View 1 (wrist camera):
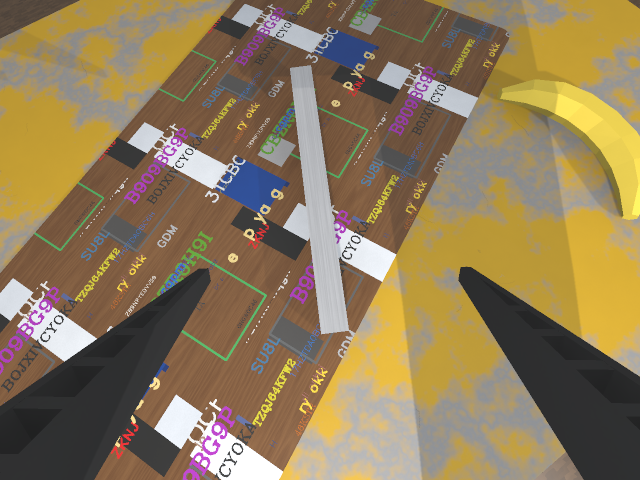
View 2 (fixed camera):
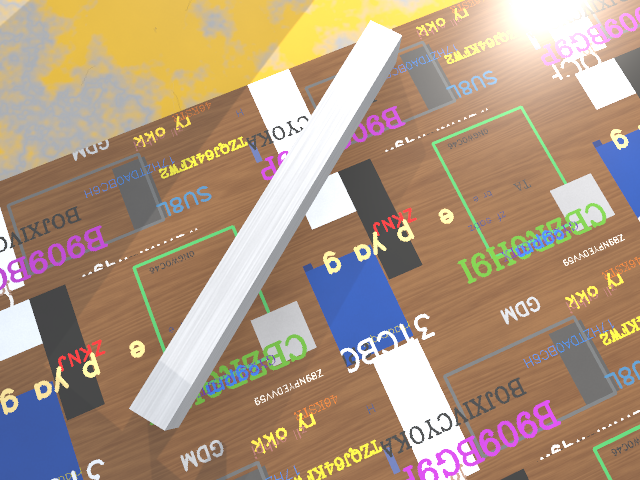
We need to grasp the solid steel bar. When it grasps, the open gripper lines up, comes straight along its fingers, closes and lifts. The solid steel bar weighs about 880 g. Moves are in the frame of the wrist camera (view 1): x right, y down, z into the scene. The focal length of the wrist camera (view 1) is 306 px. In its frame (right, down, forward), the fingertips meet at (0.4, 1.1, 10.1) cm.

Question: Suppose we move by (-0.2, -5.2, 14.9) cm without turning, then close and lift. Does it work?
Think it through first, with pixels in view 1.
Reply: Open fingertips: (272, 190) and (373, 188)
Their height above the table: 1.3 cm
Way in: clear.
The fingers overlap it by 1.9 cm from their tips.
Width at the pads: 2.1 cm
Once gripped, the pads press on it about 10° from head-on.
Weight: about 880 g
Center of mass: (316, 188)
The pads can hold that.
Answer: Yes

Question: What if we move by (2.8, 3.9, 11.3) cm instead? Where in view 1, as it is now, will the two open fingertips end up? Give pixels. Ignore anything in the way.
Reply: (308, 311) and (426, 311)
